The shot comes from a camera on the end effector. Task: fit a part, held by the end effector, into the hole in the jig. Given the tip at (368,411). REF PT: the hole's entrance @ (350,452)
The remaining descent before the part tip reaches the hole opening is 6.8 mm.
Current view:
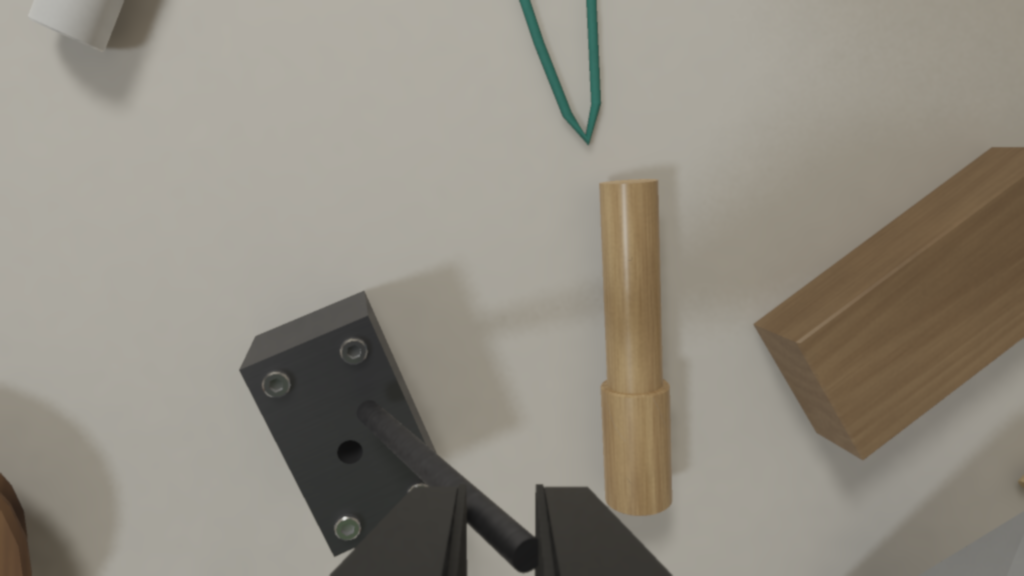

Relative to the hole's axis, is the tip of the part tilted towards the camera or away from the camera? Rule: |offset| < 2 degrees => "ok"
ok

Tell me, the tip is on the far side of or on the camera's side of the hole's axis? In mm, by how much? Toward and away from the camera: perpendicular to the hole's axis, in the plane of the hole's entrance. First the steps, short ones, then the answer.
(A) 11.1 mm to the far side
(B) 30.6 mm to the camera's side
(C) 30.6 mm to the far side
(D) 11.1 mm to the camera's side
Tip at (368,411), hole at (350,452)
Gap along the axis ≈ 6.8 mm
Pushed straight in, it lands at (367,400)
Its miss has a component of 50.1 px towards the camera
Scale that way ≈ 4.52 px/mm
Offset = 50.1 / 4.52 = 11.1 mm
Answer: D

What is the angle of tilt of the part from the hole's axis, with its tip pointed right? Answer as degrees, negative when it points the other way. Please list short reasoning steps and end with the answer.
Tip at (368,411)
50 mm back along its center line: (487,519)
If it were straight, that would be at (380,538)
The difference has a component of 110.2 px right
At about 7.28 px/mm, that's 110.2 / 7.28 = 15.1 mm
Its tail end leans asin(15.1 / 50) = 18° that way, so its tip points left
Answer: -18

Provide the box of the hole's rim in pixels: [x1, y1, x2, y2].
[337, 440, 362, 463]

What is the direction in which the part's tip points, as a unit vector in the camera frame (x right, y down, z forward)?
[-0.49, -0.17, 0.85]
